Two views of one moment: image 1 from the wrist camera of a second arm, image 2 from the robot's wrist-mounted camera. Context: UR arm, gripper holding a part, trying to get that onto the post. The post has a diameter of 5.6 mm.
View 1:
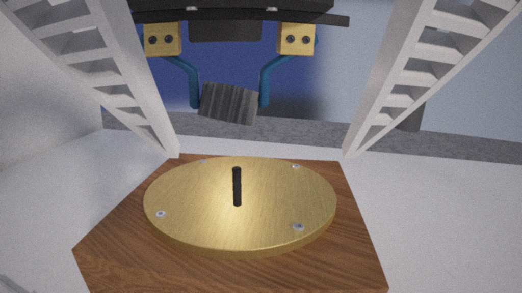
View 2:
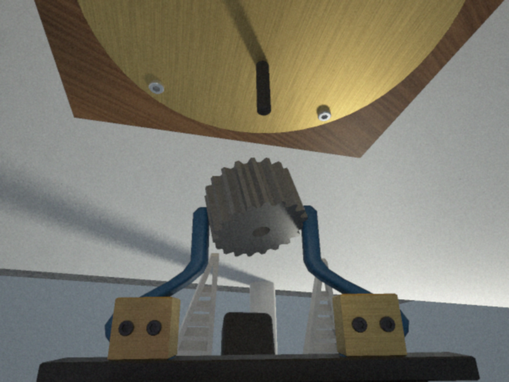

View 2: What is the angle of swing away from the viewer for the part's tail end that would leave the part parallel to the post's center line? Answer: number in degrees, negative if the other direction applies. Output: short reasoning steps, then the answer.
If it were straight, the part would be seen about 60° from end-on
It's seen about 52° from end-on
Its tail end leans 60 - 52 = 8° toward the viewer, so its leading end points away from the viewer
=> 8
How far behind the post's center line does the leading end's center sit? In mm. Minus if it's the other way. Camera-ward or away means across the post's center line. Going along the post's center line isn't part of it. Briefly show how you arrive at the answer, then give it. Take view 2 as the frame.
View 2: leading end at [248, 189], post at [264, 111]
View 1: leading end at [225, 119], post at [236, 167]
Let g be the gap along the axis, d the offset away from view 2's camera, and s the offset to the right in view 2
s ≈ -6.3 mm
In view 2 it looks 26.4 mm out along the axis: 0.73 g + 0.68 d + 0.02 s = 26.4
In view 1 it looks 25.8 mm out along the axis: 0.92 g - 0.38 d + 0.03 s = 25.8
Solving: g = 30.7 mm, d = 6.0 mm
=> 6.0
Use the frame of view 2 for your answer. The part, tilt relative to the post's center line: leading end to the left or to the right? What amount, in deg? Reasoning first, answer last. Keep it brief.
Leading end at [248, 189]
10 mm back along its center line: [255, 211]
If it were straight, that would be at [248, 214]
The difference has a component of 6.7 px to the right
At about 2.96 px/mm, that's 6.7 / 2.96 = 2.3 mm
Its tail end leans asin(2.3 / 10) = 13° that way, so its leading end points to the left
=> left, 13°
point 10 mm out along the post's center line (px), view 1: [236, 151]
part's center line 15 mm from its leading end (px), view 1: [231, 92]
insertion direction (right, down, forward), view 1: [-0.02, 0.95, 0.31]
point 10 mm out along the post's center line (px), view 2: [264, 132]
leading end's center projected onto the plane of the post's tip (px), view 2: [248, 122]
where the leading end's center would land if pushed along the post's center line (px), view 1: [226, 171]
